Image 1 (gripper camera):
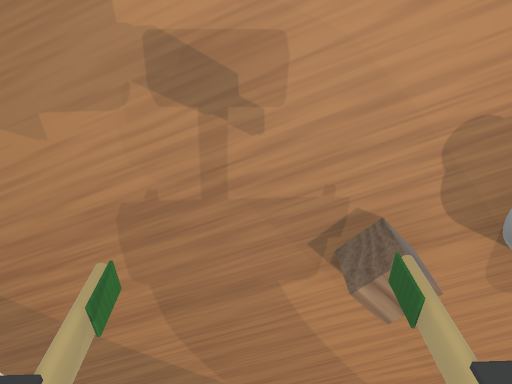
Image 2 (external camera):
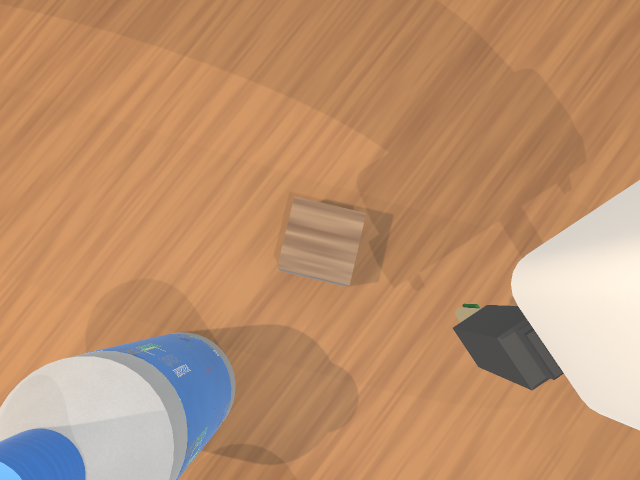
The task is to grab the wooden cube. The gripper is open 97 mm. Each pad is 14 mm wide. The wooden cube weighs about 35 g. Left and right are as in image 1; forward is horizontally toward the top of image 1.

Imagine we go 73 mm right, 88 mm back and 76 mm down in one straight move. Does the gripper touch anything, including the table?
Yes
